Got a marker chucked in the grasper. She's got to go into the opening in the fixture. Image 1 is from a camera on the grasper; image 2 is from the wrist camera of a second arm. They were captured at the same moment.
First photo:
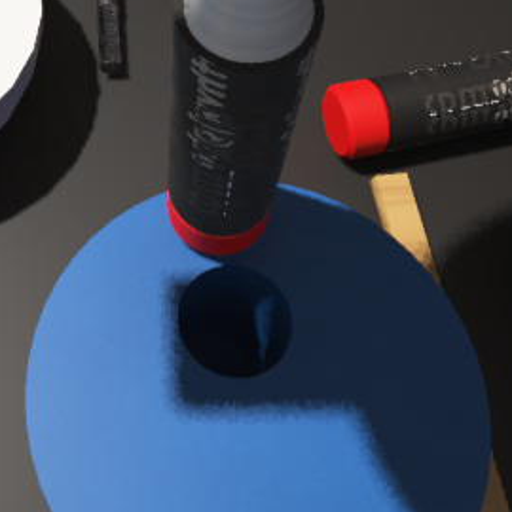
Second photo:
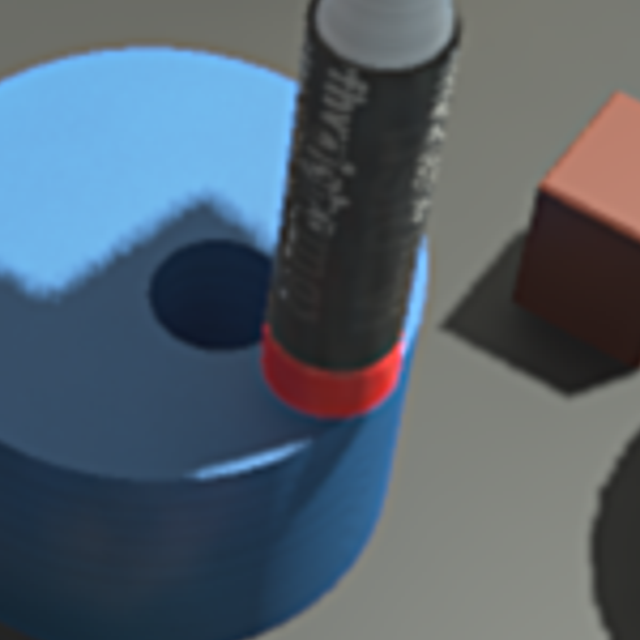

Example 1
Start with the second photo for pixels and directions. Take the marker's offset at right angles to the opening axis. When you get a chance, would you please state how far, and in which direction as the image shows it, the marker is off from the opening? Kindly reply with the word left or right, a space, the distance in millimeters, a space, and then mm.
right 13 mm

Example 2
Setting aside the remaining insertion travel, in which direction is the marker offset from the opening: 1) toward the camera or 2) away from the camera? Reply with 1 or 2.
1

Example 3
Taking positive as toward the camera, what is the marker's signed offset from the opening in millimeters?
+10 mm

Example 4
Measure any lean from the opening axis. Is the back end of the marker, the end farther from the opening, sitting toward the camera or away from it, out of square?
Away from it

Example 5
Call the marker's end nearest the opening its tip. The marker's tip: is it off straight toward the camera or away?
Toward, by 3°.

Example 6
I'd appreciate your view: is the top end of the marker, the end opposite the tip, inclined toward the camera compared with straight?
No
